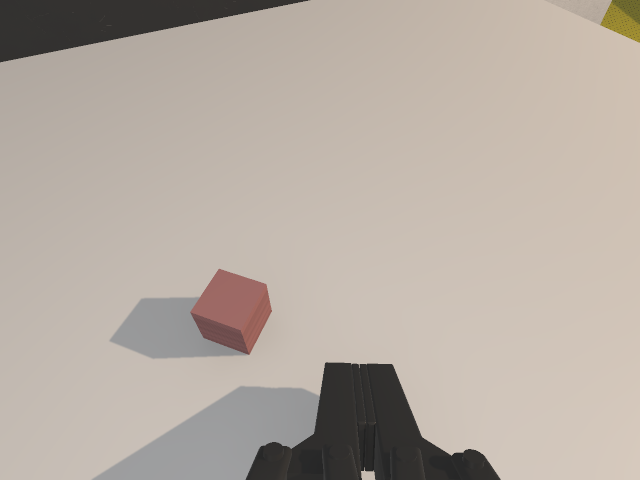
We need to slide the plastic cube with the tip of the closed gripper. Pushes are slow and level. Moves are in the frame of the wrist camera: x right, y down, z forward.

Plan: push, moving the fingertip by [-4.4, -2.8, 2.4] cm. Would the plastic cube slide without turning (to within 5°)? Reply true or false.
false

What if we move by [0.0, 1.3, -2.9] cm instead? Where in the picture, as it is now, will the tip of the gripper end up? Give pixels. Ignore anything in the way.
[368, 468]
